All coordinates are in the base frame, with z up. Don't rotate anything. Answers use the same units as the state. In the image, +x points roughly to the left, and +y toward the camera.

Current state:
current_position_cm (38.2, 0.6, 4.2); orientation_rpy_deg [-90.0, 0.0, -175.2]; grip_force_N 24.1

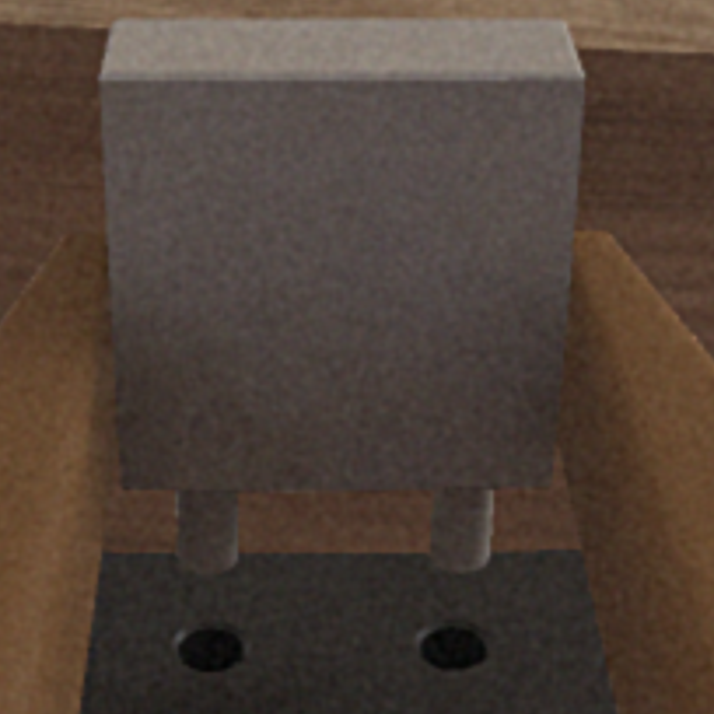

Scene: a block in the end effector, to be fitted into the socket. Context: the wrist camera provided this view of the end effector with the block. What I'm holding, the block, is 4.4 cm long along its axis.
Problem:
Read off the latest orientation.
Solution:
[-90.0, 0.0, -175.2]

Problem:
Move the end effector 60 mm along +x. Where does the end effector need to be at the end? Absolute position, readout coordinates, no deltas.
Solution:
(44.2, 0.6, 4.2)
